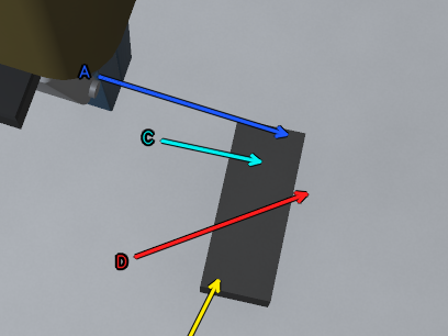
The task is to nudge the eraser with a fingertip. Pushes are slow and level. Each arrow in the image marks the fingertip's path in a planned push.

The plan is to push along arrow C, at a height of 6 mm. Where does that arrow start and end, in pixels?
From (162, 140) to (259, 161)

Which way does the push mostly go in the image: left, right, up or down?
right

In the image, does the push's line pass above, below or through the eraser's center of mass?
Above it

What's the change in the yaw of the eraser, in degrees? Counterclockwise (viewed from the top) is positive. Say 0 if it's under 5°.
-29
